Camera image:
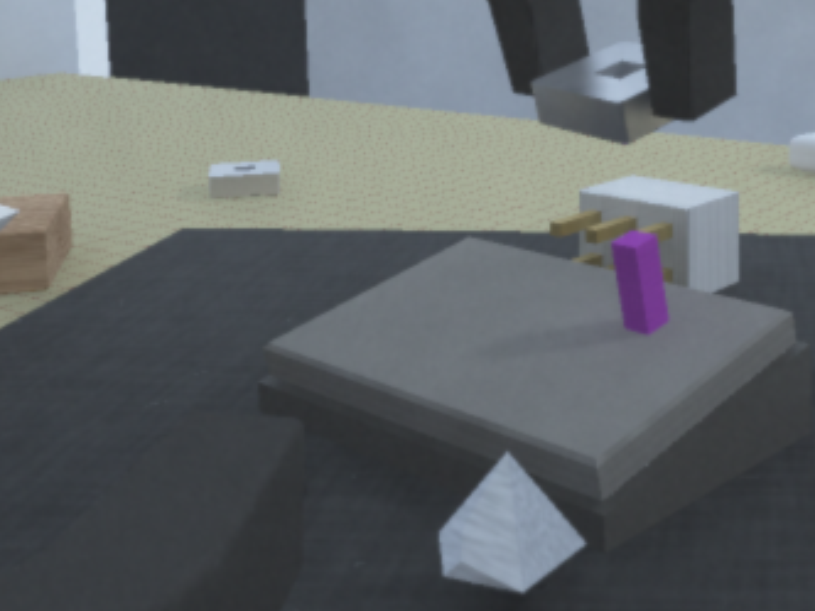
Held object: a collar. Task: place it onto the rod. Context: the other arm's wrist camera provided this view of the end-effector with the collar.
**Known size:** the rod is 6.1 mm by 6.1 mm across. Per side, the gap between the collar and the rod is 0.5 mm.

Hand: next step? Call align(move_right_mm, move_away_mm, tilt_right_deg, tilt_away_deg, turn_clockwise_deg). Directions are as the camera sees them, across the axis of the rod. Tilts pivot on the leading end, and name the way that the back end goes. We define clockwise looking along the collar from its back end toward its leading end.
align(-2.4, 4.0, 1, 3, -5)
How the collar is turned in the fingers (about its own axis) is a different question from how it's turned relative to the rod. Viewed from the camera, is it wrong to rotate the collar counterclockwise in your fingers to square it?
No
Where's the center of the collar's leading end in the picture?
(627, 110)
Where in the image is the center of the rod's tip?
(633, 238)
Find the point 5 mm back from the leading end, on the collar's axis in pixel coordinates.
(623, 84)
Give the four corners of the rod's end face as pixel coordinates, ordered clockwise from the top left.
(610, 242), (632, 229), (656, 234), (635, 248)
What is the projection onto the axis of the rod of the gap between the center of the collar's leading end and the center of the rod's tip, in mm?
26.3
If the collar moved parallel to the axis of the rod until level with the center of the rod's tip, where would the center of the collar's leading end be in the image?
(648, 245)
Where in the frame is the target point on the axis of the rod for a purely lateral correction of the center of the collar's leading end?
(613, 106)
